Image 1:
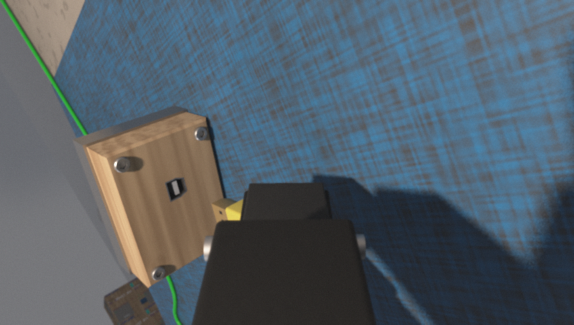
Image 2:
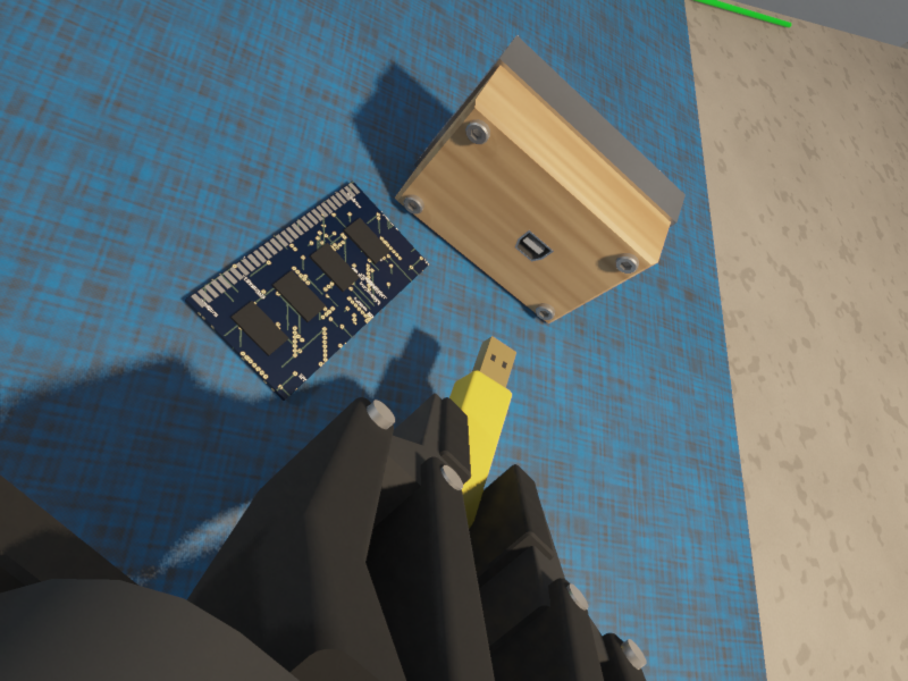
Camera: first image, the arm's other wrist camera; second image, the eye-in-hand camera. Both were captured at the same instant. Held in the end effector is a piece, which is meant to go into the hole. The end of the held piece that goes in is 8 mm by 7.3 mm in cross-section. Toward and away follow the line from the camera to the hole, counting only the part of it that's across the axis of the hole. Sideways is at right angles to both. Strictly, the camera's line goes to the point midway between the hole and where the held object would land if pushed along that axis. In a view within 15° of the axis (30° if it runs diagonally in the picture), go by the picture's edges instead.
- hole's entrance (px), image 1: (176, 188)
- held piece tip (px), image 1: (222, 208)
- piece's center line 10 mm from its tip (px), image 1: (237, 215)
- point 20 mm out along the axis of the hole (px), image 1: (201, 201)
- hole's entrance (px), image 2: (532, 247)
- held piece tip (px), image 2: (496, 348)
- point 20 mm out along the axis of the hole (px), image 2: (508, 295)
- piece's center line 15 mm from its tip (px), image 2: (480, 396)
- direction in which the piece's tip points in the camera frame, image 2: [0.30, -0.78, 0.55]
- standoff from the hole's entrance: 37 mm
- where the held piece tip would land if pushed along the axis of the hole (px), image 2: (542, 252)
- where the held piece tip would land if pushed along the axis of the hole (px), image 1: (172, 182)
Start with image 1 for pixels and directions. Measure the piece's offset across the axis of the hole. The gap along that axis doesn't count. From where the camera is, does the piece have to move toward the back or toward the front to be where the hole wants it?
back
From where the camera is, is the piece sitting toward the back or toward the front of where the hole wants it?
front
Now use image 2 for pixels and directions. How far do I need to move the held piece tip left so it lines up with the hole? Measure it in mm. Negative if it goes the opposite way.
3
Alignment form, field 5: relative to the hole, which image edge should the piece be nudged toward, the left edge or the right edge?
Left edge
